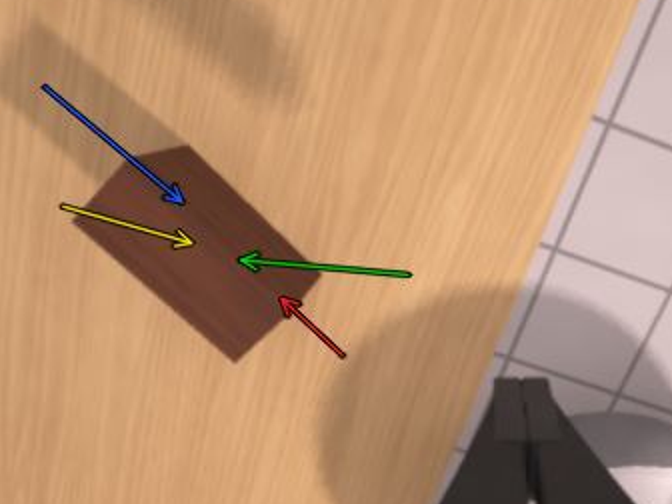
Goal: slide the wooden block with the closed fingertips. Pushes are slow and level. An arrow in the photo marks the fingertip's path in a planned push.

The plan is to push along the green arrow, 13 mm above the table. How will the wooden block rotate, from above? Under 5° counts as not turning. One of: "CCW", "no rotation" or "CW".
CW
